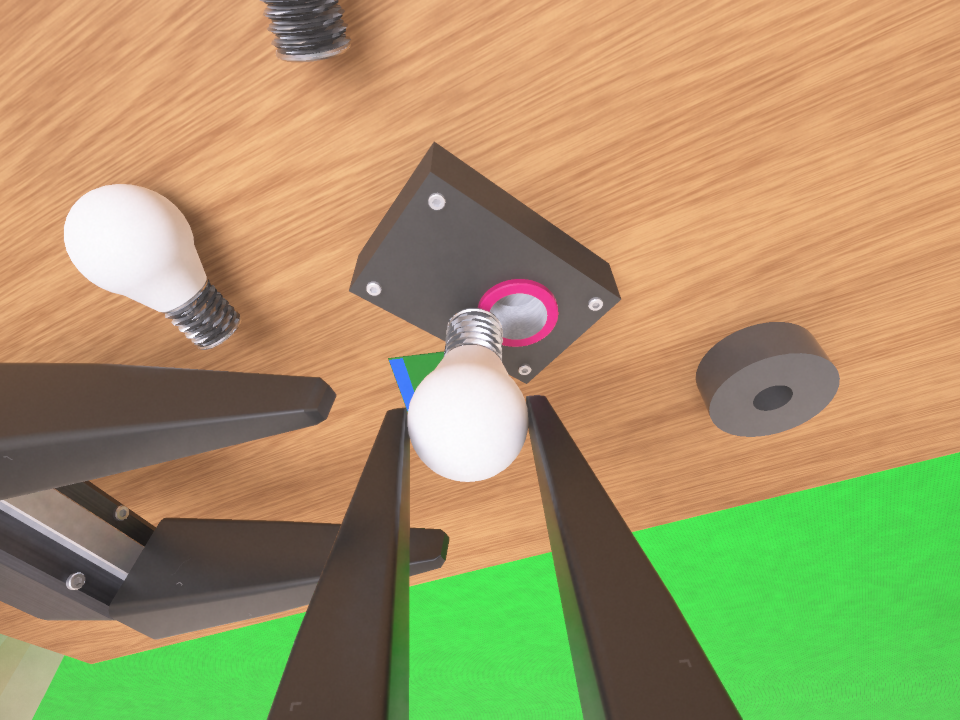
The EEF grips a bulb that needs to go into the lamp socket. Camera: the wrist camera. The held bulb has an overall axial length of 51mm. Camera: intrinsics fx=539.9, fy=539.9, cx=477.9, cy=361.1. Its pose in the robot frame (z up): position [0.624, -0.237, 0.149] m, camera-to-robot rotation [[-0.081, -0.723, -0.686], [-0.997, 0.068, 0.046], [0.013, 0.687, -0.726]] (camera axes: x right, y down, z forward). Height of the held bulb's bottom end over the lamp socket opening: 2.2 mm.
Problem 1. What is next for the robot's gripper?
Tilt the bulb's tail end 3° right, pivoting on its leading end. Shift the bulb 1.3 cm right and 0.1 cm toward the camera. Then slide it straight in.

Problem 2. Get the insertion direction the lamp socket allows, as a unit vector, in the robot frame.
[0.00, 0.00, -1.00]

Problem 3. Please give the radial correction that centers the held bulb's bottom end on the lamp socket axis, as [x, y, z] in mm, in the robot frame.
[1.3, -13.0, 0.0]

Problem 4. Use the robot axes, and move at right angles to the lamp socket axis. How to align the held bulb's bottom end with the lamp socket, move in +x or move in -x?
+x

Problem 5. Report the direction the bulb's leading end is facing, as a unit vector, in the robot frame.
[0.00, -0.06, -1.00]

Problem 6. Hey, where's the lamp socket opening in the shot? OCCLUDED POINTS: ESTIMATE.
(517,317)

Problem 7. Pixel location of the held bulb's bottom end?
(475,328)

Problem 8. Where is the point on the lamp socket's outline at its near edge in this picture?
(517,293)

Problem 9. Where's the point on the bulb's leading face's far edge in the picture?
(476,347)

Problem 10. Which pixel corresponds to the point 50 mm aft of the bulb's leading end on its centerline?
(464,465)

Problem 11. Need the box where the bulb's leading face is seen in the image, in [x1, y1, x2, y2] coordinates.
[449, 308, 500, 347]

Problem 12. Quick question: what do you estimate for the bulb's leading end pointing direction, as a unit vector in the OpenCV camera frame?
[0.05, -0.69, 0.72]

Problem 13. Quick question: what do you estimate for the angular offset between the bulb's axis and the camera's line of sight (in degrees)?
40°

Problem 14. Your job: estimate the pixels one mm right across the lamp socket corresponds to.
3.3

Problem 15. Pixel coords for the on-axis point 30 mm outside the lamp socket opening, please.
(525,389)

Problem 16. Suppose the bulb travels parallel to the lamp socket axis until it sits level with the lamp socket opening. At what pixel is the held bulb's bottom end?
(475,323)
